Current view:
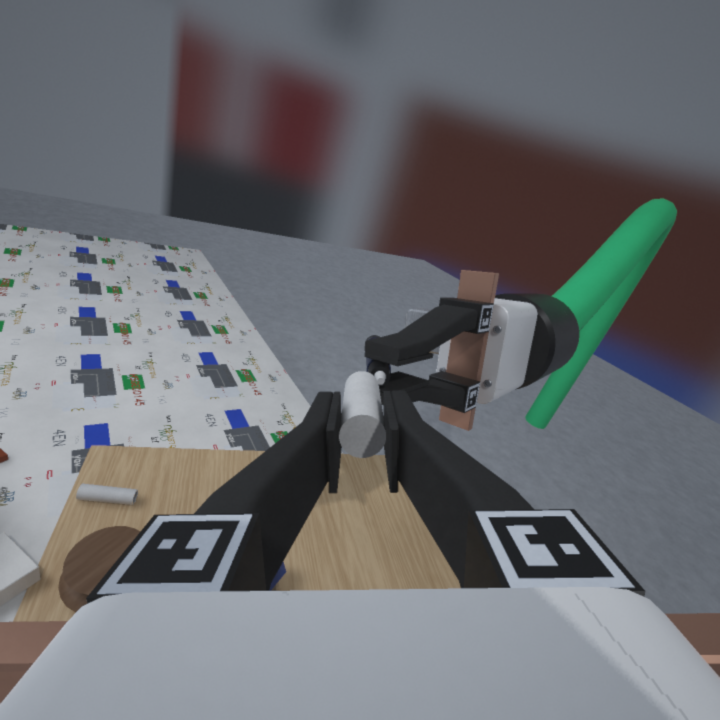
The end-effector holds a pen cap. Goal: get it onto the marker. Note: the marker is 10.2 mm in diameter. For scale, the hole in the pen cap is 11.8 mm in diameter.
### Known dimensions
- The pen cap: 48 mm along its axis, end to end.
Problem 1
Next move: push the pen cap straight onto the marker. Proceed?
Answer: No. Shift the pen cap 8.4 mm right and 1.7 mm closer to the camera. Then push it straight on.
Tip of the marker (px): (380, 381)
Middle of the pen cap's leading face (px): (361, 387)
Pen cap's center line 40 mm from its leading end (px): (362, 425)
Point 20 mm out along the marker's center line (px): (383, 396)
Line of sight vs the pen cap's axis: 18°
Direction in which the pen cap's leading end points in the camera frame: [0.00, -0.25, 0.97]
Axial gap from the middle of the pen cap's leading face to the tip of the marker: 1.0 mm
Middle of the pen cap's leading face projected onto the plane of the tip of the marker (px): (361, 386)
